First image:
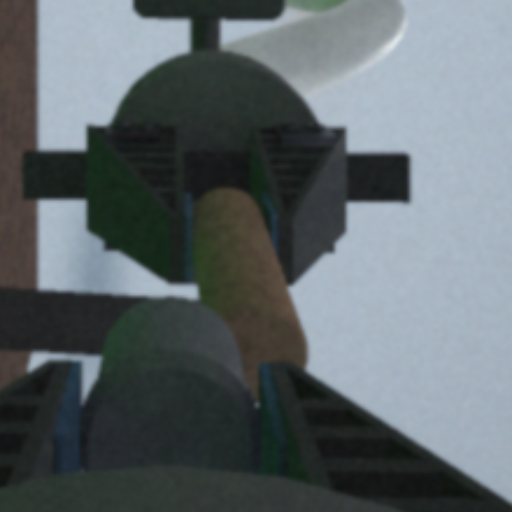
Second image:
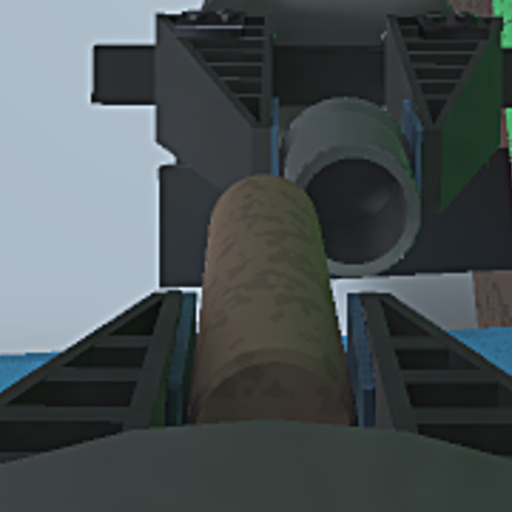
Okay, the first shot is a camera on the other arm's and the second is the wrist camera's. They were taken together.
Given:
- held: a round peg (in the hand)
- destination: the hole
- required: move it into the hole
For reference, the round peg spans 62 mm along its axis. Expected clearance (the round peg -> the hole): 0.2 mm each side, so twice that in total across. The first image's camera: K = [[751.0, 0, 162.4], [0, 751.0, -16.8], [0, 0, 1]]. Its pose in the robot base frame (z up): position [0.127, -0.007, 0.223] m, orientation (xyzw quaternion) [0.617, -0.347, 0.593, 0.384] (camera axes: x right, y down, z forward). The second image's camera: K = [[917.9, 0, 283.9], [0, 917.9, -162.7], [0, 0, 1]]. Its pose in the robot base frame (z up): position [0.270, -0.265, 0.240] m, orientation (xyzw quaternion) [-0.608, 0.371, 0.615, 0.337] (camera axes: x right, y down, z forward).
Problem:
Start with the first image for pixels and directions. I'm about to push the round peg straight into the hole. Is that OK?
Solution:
Not yet. Tilt the round peg's tail end 4° away from the camera, pivoting on its tip. Shift the round peg 15.8 mm left and 2.8 mm towards the camera. Then push it straight in.

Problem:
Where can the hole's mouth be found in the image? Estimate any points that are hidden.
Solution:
(170, 363)

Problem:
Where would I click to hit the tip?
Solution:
(258, 356)

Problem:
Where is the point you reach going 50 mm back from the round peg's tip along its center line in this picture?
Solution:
(229, 240)

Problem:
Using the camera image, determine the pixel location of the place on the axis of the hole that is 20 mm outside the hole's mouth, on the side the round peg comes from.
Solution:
(170, 312)

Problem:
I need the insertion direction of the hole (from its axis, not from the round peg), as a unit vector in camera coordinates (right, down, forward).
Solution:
[-0.01, 0.01, -1.00]

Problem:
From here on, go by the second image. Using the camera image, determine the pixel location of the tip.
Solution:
(264, 228)

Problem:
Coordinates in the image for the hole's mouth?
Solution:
(353, 211)

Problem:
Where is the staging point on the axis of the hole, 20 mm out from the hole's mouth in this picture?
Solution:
(364, 265)

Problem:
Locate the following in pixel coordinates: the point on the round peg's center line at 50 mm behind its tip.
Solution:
(270, 384)

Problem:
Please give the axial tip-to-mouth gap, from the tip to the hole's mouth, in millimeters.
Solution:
4.7 mm

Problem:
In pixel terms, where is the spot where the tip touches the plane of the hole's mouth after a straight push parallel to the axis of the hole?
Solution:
(264, 216)

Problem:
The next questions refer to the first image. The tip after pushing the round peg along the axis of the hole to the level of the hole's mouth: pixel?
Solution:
(261, 370)

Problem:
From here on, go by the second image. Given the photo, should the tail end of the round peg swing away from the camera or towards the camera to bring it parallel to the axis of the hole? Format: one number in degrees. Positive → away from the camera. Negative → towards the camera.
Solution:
4

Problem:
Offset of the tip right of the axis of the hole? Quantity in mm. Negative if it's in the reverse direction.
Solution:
-16.0

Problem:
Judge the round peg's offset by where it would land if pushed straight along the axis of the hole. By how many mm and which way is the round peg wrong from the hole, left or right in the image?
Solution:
16.0 mm left
